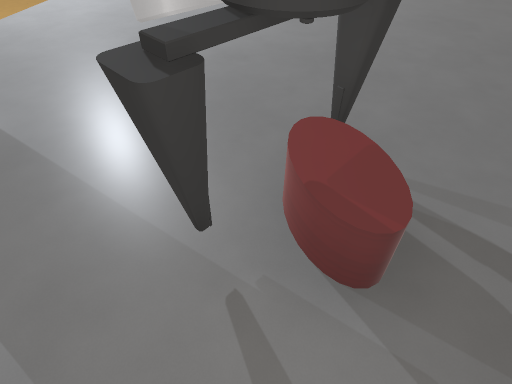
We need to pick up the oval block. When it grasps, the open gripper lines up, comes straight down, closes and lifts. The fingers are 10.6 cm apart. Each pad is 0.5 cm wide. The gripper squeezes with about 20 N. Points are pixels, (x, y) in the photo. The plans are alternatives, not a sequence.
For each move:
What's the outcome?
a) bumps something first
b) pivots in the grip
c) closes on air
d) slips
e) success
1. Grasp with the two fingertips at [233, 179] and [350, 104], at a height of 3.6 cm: d
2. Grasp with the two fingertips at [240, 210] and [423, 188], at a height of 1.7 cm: e
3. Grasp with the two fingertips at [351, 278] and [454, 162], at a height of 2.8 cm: d
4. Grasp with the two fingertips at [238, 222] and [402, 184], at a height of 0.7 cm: e
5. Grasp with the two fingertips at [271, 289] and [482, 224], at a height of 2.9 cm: d
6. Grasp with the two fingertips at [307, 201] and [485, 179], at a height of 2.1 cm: a
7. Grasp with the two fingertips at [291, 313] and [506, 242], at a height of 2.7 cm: c
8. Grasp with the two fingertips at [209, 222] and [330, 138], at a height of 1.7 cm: d
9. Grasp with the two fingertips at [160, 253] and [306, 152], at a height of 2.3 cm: a
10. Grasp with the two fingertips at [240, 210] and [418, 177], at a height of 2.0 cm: e
